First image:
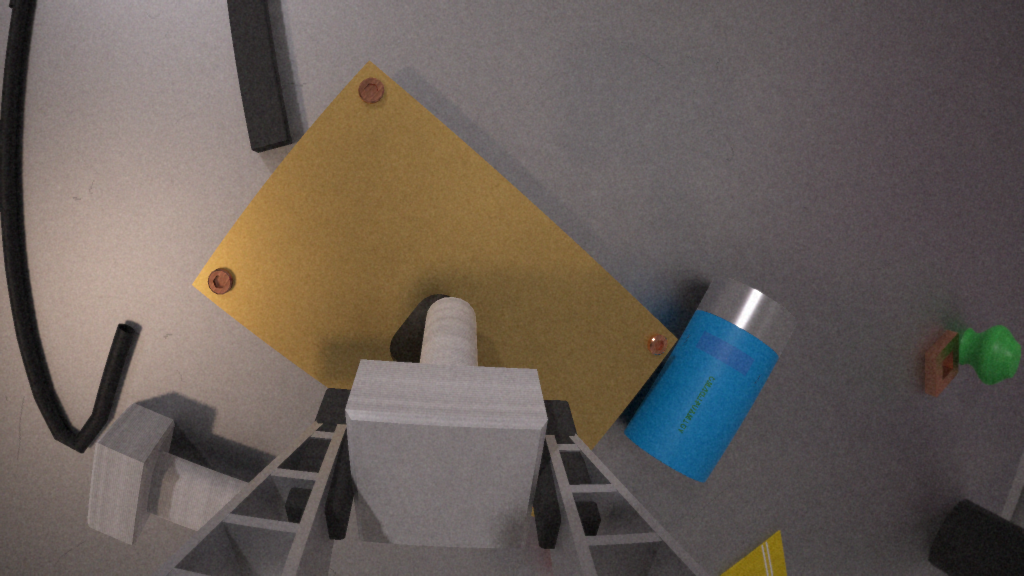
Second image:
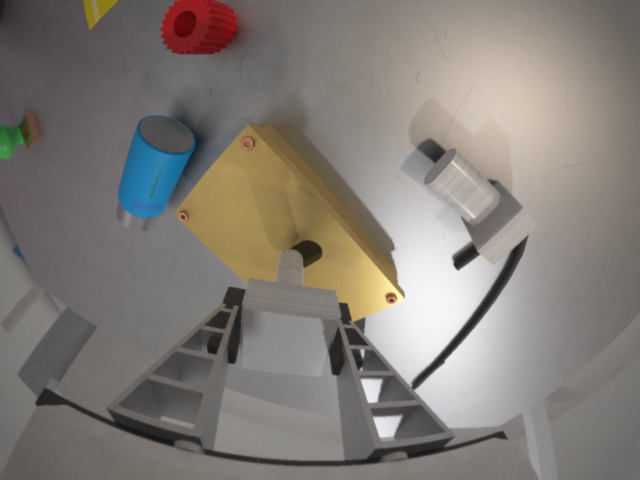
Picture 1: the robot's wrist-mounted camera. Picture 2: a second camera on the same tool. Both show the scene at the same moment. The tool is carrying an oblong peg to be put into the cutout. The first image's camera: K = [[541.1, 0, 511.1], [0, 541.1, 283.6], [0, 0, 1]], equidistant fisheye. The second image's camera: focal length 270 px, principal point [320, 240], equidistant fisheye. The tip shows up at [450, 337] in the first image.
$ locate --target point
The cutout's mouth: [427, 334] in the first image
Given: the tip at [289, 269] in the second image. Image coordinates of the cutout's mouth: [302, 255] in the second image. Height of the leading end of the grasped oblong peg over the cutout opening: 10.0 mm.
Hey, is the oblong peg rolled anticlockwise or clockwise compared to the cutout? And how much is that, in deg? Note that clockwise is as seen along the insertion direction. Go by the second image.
anticlockwise, 38°

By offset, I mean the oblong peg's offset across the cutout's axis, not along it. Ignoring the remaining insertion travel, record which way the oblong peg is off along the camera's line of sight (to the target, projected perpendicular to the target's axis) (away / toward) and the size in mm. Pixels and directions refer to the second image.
Away, 2 mm

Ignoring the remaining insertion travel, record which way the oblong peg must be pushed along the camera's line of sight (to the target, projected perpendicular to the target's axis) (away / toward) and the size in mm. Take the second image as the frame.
Toward, 2 mm

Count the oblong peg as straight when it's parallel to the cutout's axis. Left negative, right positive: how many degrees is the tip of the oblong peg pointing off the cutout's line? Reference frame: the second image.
-9°

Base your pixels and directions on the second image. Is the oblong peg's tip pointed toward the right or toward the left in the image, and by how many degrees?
Toward the left, 9°

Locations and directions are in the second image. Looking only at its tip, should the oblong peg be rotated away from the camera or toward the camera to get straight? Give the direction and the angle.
Toward the camera, 16°

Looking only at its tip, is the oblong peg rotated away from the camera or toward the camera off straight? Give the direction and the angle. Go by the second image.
Away from the camera, 16°
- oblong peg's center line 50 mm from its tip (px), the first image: [443, 491]
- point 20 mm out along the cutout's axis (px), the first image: [440, 357]
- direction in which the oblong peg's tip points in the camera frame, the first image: [-0.08, -0.39, 0.92]
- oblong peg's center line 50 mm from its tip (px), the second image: [285, 346]
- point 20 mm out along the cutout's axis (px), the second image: [292, 283]
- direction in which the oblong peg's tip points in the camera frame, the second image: [-0.08, -0.39, 0.92]
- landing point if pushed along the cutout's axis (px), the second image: [294, 256]
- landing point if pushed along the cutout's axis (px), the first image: [442, 327]

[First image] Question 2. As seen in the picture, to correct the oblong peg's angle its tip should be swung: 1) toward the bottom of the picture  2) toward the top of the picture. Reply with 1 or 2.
1

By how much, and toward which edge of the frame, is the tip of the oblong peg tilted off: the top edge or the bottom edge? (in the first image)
13° toward the top edge
